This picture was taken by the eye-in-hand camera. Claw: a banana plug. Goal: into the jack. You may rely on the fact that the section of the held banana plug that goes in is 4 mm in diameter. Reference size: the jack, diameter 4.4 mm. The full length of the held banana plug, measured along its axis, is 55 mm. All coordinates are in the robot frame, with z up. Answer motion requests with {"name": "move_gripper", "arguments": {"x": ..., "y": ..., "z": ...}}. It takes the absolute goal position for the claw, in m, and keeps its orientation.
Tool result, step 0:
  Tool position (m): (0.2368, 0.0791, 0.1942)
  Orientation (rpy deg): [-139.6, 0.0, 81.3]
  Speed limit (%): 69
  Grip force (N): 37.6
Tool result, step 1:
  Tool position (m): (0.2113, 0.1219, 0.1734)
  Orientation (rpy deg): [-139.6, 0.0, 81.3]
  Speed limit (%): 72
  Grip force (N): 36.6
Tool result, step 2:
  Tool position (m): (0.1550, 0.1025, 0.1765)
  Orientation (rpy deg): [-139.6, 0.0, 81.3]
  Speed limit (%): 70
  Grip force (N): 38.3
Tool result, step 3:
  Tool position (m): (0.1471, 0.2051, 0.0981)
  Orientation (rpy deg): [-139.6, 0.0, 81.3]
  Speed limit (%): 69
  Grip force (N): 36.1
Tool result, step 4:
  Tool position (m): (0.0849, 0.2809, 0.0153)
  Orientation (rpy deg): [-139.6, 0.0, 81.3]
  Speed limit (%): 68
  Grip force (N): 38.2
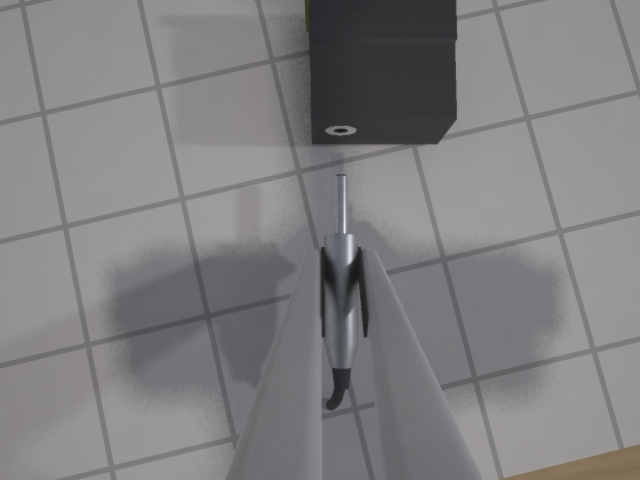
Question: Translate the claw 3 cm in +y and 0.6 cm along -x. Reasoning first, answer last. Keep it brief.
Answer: Now at (0.0849, 0.2809, 0.0153)
Move by (-0.0060, 0.0300, 0.0000)
x: 0.0849 - 0.0060 = 0.0789
y: 0.2809 + 0.0300 = 0.3109
z: 0.0153 + 0.0000 = 0.0153
=> {"name": "move_gripper", "arguments": {"x": 0.0789, "y": 0.3109, "z": 0.0153}}
